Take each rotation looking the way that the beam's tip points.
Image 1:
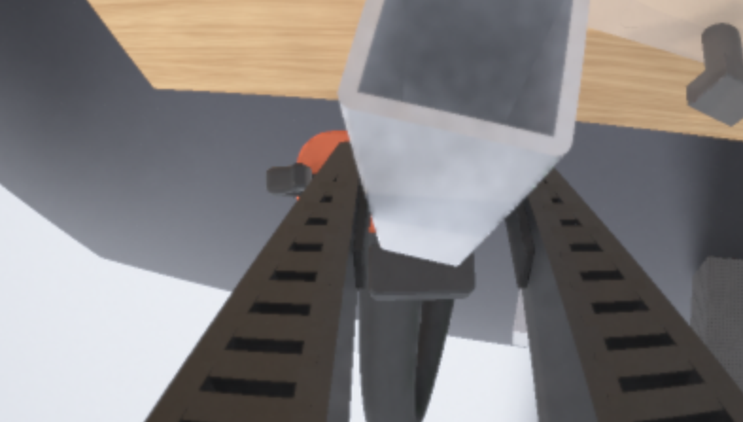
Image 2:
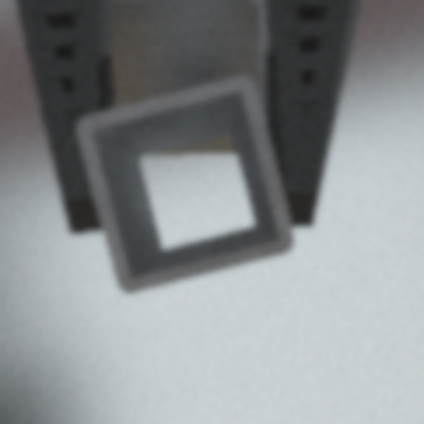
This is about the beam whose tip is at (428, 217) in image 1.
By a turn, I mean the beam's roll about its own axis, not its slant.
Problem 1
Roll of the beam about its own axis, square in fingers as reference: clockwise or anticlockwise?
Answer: Clockwise
